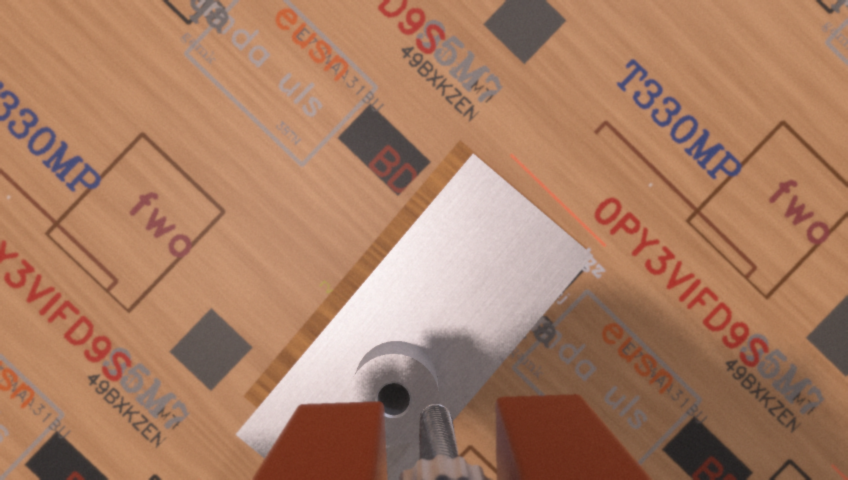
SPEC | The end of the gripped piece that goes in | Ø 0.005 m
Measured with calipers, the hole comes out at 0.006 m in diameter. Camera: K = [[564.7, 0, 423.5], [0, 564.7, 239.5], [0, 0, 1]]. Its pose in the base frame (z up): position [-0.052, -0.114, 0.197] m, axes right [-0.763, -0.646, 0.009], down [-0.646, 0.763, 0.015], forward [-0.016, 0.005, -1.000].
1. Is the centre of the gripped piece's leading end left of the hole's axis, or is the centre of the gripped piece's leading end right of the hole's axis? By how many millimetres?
7.0 mm right

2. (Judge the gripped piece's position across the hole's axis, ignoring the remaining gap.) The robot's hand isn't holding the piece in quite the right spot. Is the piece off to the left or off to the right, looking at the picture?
It's off to the right.

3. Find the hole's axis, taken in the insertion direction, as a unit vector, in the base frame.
[0.00, 0.00, -1.00]

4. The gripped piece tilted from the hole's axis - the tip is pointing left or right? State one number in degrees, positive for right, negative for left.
0.0

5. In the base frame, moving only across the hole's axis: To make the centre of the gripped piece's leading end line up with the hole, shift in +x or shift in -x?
+x

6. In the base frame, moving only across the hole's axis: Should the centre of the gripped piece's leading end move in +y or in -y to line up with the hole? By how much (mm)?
7.1 mm +y

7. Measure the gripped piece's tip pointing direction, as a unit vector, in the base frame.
[0.00, 0.00, -1.00]

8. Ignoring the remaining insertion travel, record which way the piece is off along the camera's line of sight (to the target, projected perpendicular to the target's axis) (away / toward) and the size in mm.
Toward, 3.5 mm

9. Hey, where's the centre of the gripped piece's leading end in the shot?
[435, 419]

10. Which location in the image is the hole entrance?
[393, 399]

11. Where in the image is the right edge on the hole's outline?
[409, 400]

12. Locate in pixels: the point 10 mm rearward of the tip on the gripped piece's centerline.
[437, 445]

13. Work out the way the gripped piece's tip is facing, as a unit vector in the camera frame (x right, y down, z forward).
[-0.01, -0.01, 1.00]

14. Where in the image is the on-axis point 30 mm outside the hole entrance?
[383, 467]

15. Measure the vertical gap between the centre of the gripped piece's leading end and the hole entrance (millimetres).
20.7

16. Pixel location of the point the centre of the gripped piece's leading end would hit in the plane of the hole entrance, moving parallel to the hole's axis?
[432, 382]

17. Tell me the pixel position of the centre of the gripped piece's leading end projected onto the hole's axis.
[387, 441]

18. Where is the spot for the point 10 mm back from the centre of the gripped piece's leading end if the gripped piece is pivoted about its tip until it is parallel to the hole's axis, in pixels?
[437, 445]
